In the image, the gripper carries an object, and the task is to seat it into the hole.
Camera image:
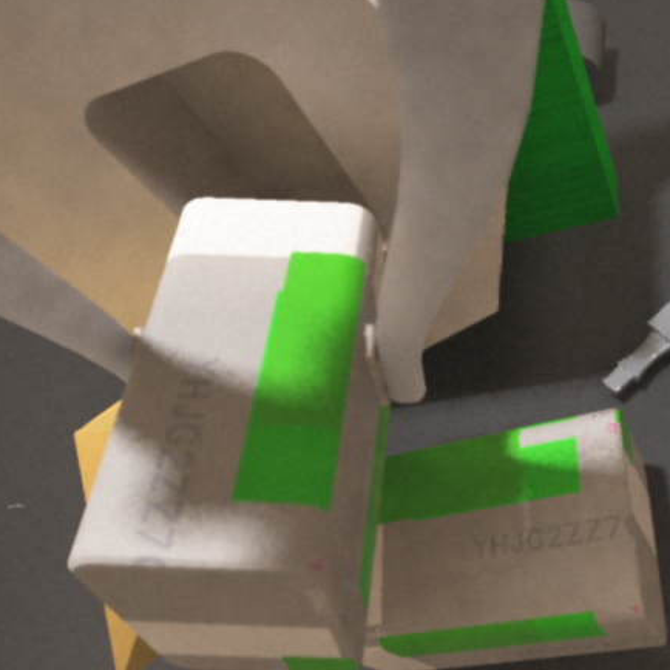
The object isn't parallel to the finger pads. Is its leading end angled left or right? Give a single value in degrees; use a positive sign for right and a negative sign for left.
3
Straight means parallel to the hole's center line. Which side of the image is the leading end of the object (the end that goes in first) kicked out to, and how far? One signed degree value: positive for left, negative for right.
-2°
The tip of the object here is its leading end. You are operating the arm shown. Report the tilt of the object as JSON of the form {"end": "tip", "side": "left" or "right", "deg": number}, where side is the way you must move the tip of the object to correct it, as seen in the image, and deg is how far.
{"end": "tip", "side": "left", "deg": 2}
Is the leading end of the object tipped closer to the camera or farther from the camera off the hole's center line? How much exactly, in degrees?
Farther, 8 degrees
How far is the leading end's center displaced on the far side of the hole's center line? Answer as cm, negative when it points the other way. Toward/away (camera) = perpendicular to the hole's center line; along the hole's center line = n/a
0.94
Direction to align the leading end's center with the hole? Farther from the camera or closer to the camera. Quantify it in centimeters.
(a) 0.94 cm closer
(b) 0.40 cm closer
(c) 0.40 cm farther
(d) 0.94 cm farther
a
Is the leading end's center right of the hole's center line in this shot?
Yes
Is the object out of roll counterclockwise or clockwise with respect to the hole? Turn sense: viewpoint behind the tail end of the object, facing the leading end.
Clockwise
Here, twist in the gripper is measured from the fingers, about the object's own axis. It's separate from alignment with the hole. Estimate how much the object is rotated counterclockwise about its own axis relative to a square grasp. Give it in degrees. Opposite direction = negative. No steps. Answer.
-1
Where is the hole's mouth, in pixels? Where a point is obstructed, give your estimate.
(250, 187)
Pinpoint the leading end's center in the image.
(301, 297)
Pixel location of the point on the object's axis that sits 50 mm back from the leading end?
(261, 496)
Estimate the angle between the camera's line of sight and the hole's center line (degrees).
49 degrees
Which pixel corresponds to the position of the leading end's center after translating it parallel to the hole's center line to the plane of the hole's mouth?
(311, 233)
